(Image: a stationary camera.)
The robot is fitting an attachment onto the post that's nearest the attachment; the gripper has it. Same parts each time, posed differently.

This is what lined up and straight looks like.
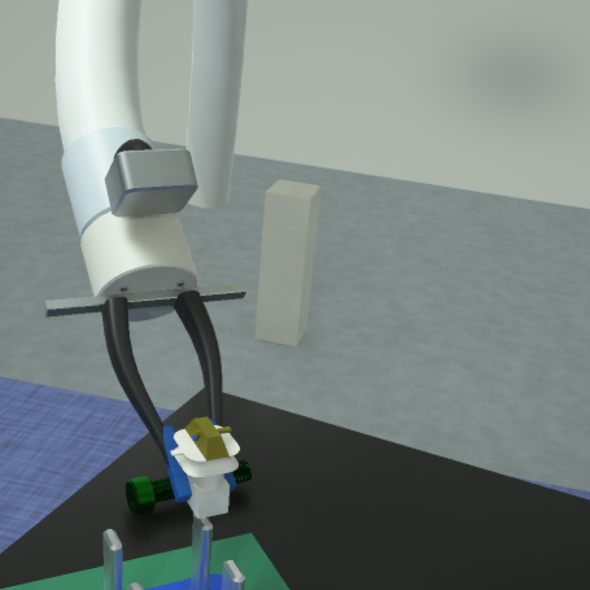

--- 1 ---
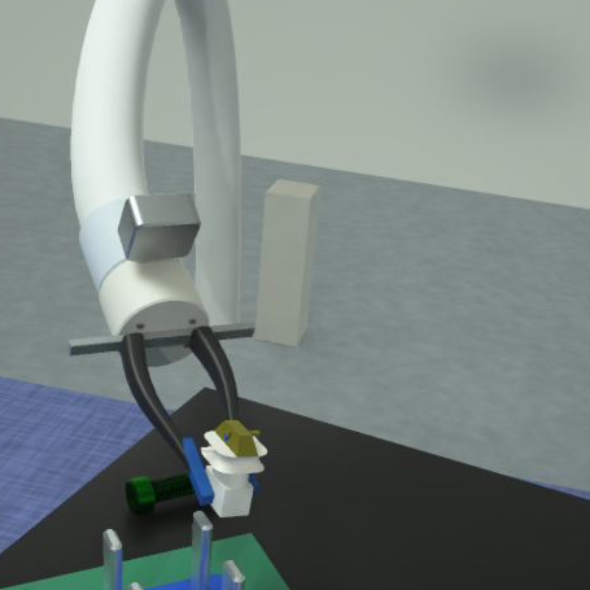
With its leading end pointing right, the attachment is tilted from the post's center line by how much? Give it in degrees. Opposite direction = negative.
-6
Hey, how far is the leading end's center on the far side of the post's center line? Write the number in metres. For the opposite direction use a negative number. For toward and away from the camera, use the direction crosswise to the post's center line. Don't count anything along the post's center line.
+0.0098
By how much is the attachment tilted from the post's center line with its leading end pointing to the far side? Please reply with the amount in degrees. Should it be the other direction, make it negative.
-8
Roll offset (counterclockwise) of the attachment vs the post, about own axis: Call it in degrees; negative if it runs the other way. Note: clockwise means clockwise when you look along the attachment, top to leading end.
0
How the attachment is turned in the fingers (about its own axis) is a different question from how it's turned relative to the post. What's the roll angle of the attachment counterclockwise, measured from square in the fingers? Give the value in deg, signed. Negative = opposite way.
0
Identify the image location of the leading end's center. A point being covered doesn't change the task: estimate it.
(224, 503)
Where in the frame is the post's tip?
(203, 518)

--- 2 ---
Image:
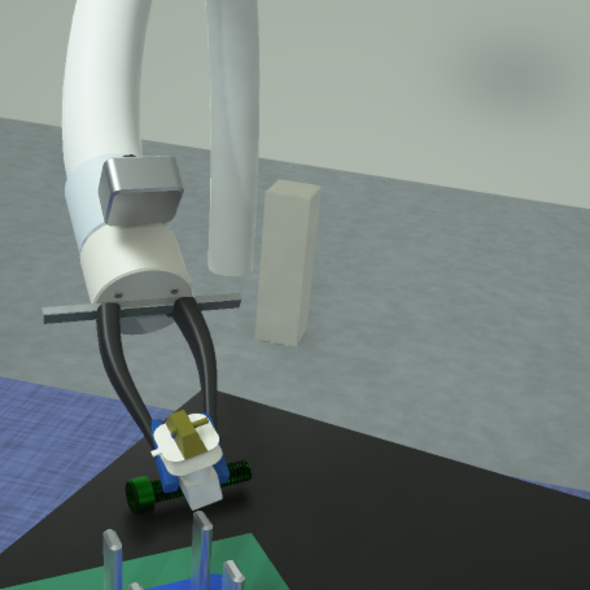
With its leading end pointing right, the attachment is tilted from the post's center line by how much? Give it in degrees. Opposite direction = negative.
+12
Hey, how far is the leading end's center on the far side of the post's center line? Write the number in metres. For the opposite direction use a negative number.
+0.0019
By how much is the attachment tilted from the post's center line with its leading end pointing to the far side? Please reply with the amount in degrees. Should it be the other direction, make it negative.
+10
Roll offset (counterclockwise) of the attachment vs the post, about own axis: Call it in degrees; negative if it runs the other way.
-2
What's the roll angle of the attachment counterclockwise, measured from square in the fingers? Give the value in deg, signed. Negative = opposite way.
+2
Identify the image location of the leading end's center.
(199, 488)
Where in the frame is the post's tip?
(203, 518)

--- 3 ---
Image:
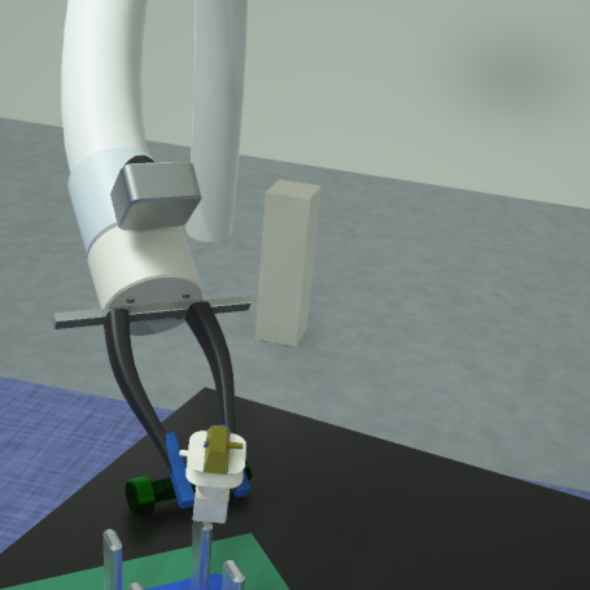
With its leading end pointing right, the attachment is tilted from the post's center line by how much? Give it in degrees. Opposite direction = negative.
-3
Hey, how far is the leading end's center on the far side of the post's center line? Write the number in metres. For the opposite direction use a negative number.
+0.0008
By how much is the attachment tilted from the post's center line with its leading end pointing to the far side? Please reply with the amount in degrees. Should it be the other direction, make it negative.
+9
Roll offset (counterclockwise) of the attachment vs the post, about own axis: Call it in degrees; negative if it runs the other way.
-24
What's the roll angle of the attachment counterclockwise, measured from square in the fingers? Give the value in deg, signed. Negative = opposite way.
-24
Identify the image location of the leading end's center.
(210, 503)
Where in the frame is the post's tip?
(203, 518)

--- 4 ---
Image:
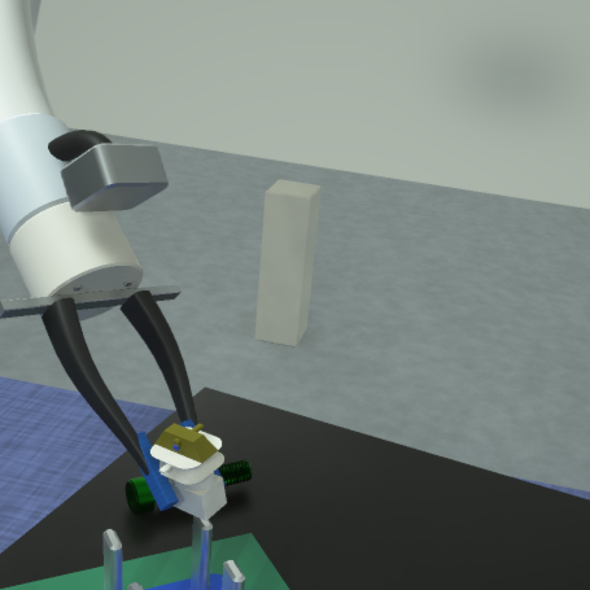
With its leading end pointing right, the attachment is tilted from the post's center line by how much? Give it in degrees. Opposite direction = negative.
+10
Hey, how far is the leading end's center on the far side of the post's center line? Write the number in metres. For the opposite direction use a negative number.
-0.0035
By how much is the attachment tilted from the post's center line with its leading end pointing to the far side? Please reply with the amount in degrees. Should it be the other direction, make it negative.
+4
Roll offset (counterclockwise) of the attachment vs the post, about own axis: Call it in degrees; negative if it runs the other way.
+28
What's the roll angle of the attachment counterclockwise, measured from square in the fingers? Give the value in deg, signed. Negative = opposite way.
+4
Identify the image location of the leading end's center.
(197, 502)
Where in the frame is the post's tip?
(203, 518)
